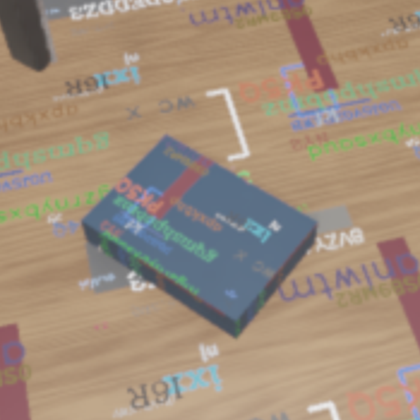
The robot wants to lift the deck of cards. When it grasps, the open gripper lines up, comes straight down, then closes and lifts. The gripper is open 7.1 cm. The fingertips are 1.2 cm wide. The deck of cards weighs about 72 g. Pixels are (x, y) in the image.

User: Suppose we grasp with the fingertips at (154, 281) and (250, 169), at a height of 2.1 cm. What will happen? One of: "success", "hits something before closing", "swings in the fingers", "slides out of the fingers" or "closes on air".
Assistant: closes on air
